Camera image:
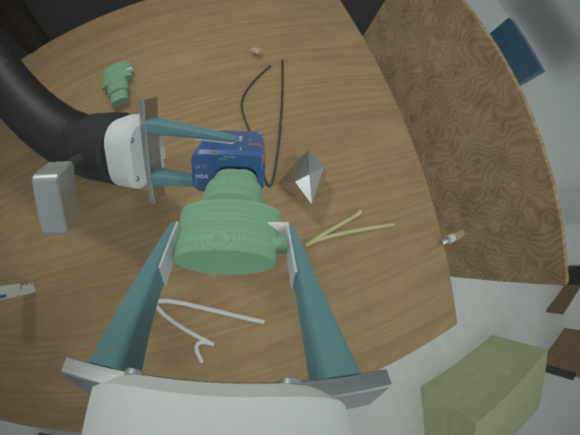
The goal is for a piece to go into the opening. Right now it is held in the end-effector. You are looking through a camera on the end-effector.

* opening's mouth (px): (236, 178)
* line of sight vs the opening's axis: 25 degrees
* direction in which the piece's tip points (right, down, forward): [-0.11, -0.55, 0.83]
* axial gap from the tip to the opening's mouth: 3.6 mm
